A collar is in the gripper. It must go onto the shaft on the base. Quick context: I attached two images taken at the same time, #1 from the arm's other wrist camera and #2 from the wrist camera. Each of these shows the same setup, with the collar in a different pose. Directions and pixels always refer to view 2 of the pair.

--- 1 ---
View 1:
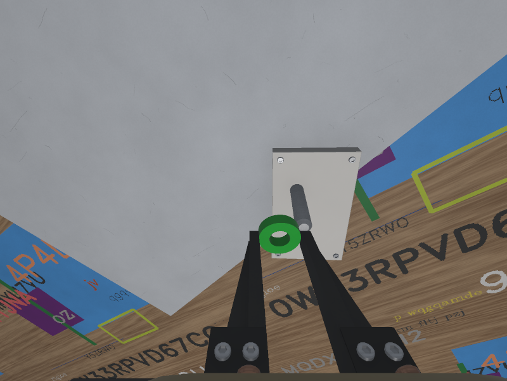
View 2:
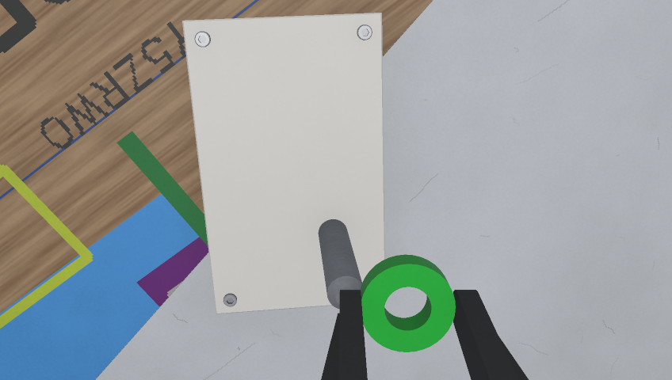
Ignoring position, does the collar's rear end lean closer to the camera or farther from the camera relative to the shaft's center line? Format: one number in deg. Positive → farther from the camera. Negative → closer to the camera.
-5.6
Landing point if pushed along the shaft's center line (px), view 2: x=402, y=292
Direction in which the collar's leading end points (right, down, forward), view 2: [0.00, -0.22, 0.98]

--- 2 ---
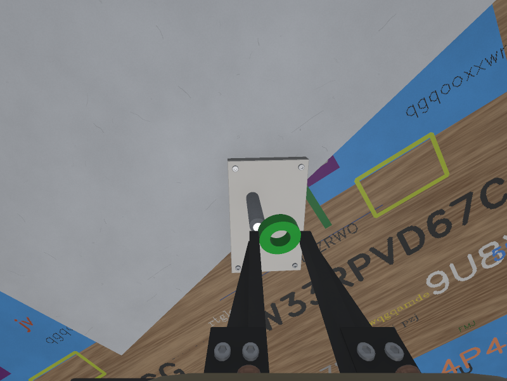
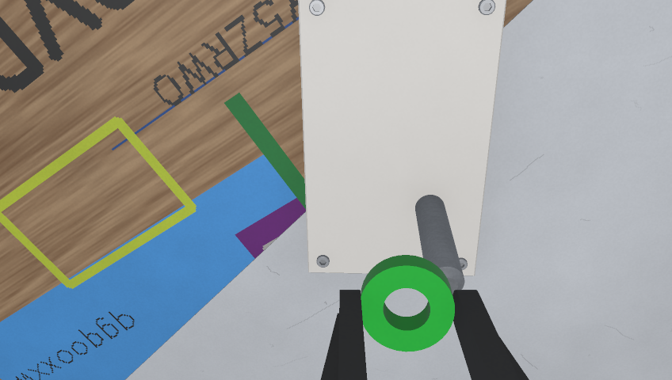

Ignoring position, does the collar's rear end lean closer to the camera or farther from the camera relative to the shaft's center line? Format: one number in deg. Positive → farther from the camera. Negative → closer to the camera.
-10.1
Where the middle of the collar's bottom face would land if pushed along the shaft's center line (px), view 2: x=404, y=286
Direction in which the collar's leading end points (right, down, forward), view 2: [0.10, -0.27, 0.96]

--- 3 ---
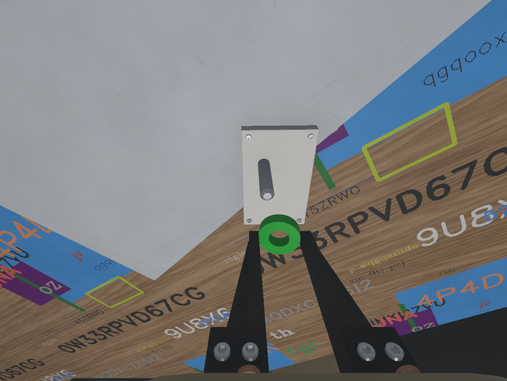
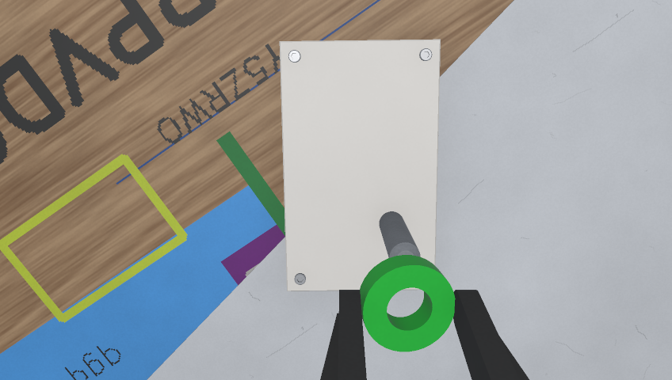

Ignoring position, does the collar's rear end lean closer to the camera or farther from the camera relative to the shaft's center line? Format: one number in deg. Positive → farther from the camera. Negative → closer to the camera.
6.3

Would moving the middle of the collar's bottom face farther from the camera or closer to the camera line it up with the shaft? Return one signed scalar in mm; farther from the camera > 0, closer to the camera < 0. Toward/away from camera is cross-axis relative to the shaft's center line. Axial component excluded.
1.9
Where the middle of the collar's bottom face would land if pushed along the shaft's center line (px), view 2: x=390, y=258
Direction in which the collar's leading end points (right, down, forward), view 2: [-0.14, -0.25, 0.96]
